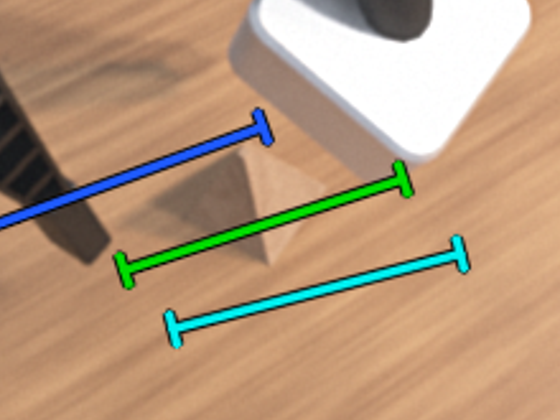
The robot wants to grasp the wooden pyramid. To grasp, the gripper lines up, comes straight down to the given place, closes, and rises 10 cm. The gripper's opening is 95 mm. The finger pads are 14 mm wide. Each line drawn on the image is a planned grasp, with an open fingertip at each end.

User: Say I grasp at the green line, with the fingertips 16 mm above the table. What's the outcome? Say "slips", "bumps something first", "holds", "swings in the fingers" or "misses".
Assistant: slips
